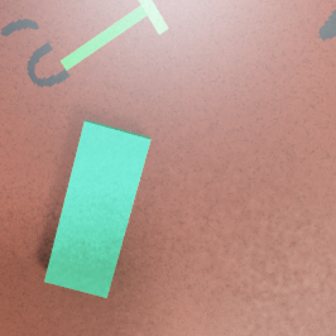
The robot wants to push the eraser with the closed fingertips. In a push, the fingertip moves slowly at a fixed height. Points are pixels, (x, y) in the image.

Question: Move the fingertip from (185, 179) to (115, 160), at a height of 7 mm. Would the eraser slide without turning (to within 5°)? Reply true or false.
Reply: false

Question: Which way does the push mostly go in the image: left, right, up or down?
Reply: left
